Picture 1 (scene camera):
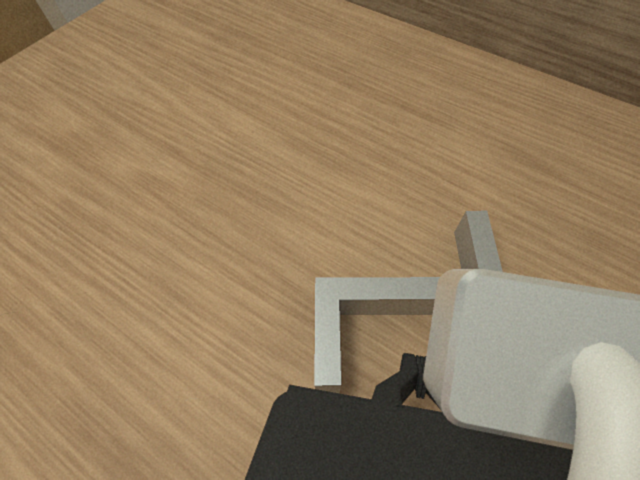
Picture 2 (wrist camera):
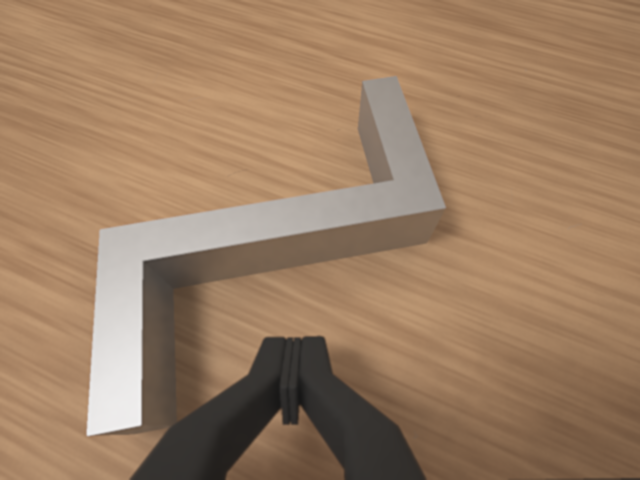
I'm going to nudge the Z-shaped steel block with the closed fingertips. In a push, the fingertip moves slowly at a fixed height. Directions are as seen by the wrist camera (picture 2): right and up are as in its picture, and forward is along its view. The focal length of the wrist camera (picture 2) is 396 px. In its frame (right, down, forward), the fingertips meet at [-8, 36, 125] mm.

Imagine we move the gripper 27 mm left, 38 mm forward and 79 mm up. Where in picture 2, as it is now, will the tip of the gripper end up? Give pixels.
[235, 136]

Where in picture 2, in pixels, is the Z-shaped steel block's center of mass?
[278, 237]

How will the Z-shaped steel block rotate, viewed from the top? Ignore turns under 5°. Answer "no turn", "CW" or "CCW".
CW

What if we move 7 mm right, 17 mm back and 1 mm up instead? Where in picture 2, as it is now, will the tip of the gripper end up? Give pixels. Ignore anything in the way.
[316, 367]
